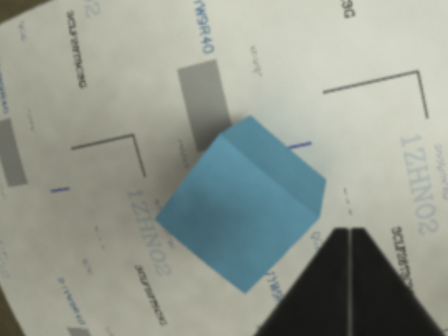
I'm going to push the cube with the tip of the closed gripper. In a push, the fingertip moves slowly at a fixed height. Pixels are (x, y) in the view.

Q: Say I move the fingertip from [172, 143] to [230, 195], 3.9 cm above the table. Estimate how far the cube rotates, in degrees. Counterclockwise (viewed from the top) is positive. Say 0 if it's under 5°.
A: 0
